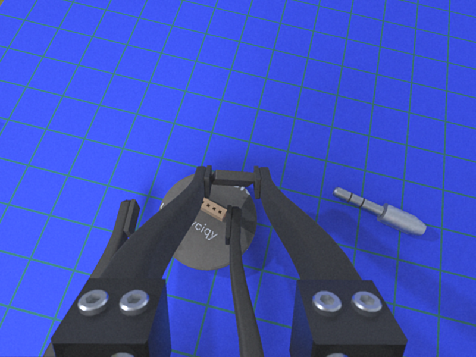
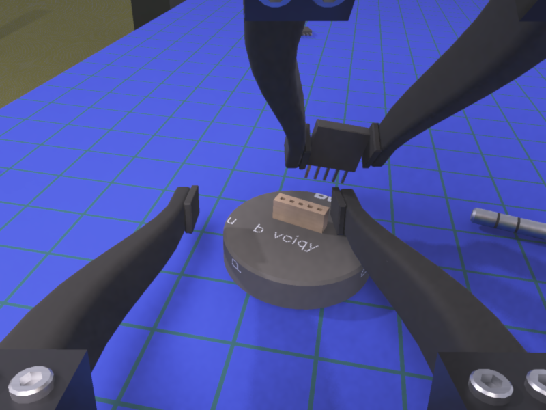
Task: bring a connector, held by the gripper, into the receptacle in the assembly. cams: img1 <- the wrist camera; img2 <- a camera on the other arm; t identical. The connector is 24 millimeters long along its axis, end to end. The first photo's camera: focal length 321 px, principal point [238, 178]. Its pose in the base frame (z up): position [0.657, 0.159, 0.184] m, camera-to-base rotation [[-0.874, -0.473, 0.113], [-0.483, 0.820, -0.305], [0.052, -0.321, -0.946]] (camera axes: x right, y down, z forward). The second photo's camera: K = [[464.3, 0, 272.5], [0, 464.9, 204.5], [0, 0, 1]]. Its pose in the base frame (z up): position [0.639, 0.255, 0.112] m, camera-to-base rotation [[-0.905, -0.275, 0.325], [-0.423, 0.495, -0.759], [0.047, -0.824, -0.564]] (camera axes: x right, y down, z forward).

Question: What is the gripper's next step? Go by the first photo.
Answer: Tilt the connector's top 9 degrees left and 9 degrees to the far side, pivoting on its tip. Turn it 28 degrees clockwise, as seen from its top. Shift the connector 9.9 mm left and 10.4 mm to the near side. Then push it straight in.
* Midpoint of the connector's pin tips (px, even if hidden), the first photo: [226, 183]
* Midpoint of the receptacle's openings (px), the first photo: [208, 205]
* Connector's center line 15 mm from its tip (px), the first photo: [232, 178]
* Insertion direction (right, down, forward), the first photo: [-0.05, 0.32, 0.95]
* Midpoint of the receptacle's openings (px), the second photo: [301, 203]
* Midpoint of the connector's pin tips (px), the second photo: [323, 179]
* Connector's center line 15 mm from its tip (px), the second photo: [336, 147]
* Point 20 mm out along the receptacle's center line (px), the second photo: [306, 153]
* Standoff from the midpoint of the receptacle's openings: 3.3 mm
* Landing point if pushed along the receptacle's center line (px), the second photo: [322, 187]
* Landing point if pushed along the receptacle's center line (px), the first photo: [226, 185]
